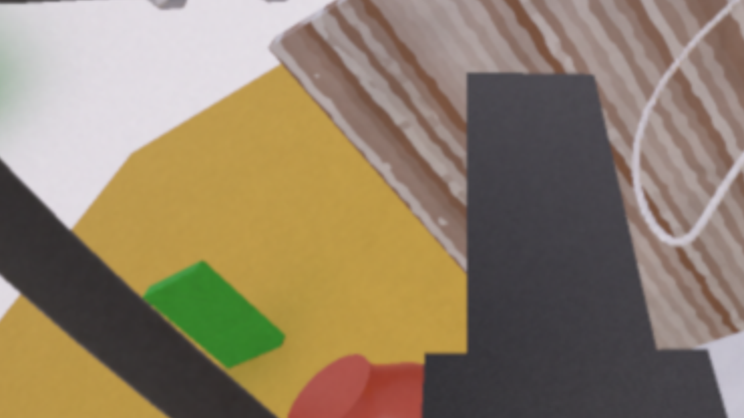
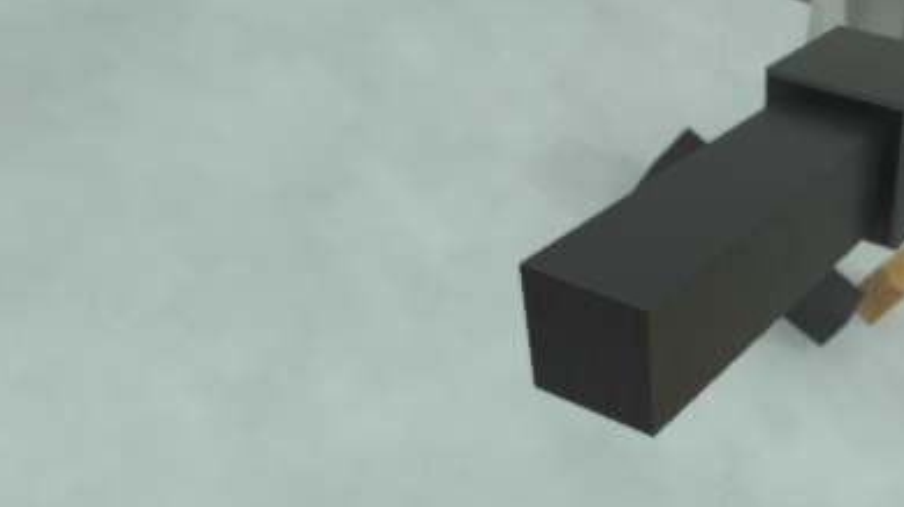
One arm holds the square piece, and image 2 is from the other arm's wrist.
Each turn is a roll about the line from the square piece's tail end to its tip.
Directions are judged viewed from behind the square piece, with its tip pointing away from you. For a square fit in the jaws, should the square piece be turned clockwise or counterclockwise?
Counterclockwise
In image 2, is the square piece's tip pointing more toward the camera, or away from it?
Toward
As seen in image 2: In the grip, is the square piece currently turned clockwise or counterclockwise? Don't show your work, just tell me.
Counterclockwise
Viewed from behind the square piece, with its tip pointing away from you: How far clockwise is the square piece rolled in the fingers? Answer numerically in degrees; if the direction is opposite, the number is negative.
6.9
